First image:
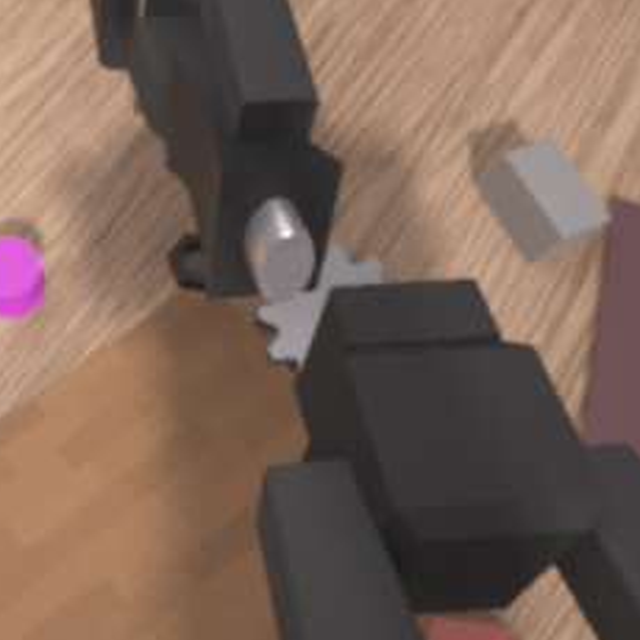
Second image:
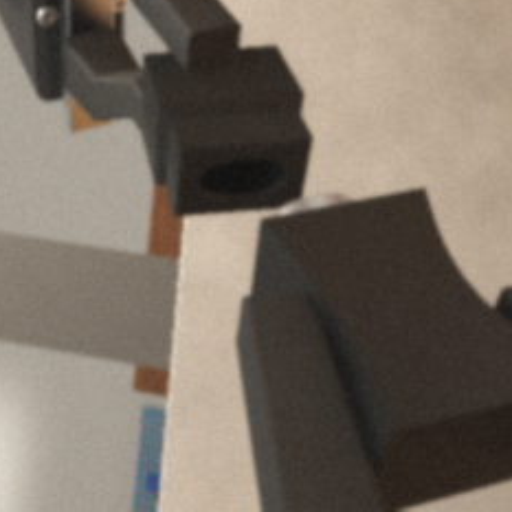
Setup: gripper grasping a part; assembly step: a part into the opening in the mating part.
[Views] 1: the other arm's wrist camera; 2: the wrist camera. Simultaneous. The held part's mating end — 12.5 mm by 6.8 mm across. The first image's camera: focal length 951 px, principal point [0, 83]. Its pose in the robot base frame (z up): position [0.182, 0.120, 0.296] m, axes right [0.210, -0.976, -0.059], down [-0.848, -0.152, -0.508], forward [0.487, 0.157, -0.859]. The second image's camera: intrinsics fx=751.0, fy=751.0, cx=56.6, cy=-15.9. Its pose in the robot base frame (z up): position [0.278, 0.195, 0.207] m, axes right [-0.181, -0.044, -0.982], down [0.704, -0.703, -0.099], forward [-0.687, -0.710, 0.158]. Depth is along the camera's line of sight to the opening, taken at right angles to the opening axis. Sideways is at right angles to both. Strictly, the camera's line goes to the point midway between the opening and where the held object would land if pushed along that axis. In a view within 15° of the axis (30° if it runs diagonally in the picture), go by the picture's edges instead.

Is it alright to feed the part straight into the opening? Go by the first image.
No. Swing the part's rear end 4° to the right and 7° toward the viewer, pivoting on its tip. Shift the part 7.1 mm to the right and 3.1 mm toward the viewer. Then push it straight in.
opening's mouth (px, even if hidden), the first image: [377, 333]
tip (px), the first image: [286, 270]
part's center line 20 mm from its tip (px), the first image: [240, 159]
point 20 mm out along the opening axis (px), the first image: [322, 186]
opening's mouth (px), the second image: [242, 180]
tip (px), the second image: [312, 212]
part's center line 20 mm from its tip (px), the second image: [404, 343]
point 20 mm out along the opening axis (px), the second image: [287, 293]
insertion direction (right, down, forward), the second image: [-0.07, -0.50, 0.87]
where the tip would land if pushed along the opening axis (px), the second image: [282, 149]
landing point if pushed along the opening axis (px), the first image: [315, 363]
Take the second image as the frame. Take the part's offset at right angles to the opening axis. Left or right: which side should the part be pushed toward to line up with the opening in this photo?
left
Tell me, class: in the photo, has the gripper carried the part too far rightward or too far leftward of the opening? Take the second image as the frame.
It has carried it too far rightward.
